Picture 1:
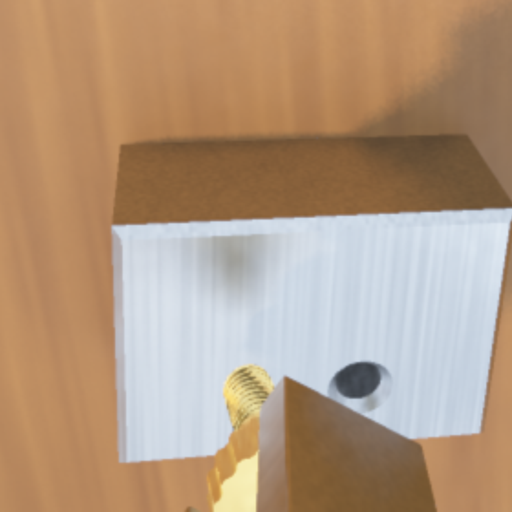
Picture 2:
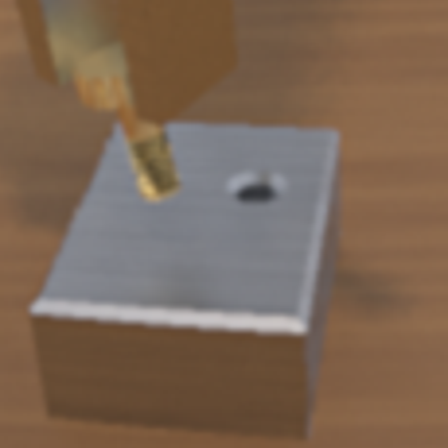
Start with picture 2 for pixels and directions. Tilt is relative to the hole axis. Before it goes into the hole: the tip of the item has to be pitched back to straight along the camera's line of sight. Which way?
Away from the lens

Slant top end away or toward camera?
toward

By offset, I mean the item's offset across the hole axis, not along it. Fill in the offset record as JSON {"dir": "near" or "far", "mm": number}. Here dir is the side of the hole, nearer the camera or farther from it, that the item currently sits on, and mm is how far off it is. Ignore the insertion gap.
{"dir": "near", "mm": 19}

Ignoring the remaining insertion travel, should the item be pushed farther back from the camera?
Yes.

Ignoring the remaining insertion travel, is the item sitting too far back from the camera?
No.

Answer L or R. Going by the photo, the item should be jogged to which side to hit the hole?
R

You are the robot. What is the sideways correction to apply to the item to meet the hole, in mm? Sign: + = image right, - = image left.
+18 mm

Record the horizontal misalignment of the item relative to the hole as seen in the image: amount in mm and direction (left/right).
18 mm left

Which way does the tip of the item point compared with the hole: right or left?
Right

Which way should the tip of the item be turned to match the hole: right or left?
Left

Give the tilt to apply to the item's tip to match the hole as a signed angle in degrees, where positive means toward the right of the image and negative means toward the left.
-10°
